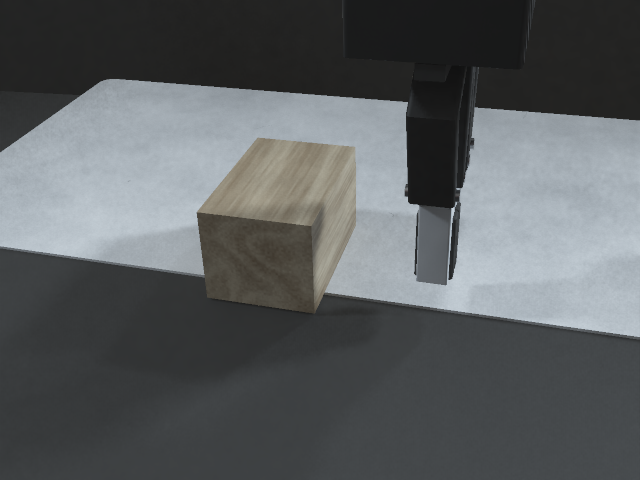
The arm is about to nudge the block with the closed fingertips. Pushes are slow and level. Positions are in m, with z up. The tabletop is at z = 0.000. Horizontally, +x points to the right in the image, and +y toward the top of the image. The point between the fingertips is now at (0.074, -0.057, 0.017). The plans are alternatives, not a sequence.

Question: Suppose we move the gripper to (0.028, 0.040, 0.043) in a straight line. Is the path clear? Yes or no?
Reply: No

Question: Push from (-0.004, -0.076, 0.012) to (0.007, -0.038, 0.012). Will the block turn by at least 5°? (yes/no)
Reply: no

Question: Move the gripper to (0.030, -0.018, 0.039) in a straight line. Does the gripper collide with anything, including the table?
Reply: Yes.

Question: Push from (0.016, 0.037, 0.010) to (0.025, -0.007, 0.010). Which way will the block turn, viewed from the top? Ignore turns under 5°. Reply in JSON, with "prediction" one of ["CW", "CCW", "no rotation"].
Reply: {"prediction": "CW"}

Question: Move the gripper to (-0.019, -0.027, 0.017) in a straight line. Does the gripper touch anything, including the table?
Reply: Yes

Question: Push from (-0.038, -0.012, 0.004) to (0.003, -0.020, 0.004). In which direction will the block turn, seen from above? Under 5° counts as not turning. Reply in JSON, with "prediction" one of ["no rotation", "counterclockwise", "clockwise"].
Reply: {"prediction": "no rotation"}

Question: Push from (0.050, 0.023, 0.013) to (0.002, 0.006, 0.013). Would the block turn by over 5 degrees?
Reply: Yes.

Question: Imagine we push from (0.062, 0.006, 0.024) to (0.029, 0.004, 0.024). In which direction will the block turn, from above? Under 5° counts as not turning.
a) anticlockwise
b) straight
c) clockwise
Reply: a

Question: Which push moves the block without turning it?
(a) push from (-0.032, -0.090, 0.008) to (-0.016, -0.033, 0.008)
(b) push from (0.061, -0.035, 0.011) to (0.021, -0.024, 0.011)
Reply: (b)

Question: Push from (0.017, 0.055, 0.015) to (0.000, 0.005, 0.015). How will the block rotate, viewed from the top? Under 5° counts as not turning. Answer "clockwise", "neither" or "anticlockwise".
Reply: anticlockwise

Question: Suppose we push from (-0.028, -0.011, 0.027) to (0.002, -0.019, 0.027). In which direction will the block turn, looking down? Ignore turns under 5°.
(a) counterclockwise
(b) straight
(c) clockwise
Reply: b

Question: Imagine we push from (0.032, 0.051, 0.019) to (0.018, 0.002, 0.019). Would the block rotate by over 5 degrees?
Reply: No

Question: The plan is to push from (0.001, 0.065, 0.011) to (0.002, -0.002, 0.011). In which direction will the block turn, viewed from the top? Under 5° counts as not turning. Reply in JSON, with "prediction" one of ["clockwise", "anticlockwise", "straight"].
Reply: {"prediction": "anticlockwise"}

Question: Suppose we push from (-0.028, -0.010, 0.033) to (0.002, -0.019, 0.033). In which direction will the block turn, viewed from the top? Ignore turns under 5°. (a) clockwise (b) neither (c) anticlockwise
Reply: b

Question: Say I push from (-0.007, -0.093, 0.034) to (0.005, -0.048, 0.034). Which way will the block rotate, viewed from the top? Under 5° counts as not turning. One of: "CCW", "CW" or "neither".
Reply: neither
